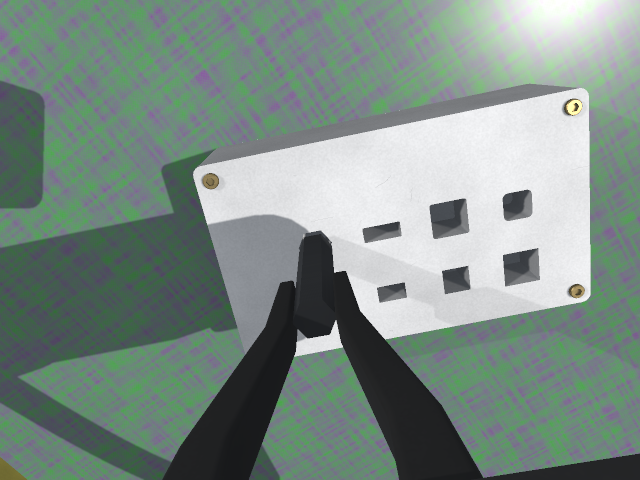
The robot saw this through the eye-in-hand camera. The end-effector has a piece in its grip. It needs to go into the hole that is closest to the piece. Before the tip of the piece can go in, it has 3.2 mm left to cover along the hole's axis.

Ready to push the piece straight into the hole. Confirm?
Yes. It's lined up and straight, so guide it straight in.

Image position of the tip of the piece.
[315, 248]

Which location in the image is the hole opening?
[315, 245]

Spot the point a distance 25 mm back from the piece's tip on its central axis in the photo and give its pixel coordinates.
[315, 278]

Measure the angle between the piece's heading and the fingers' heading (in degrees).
0

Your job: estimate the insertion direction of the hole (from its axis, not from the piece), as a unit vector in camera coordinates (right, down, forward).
[-0.03, -0.34, 0.94]

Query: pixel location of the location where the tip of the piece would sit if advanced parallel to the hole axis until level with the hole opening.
[315, 245]

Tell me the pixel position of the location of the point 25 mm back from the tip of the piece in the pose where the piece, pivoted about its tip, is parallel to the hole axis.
[317, 278]
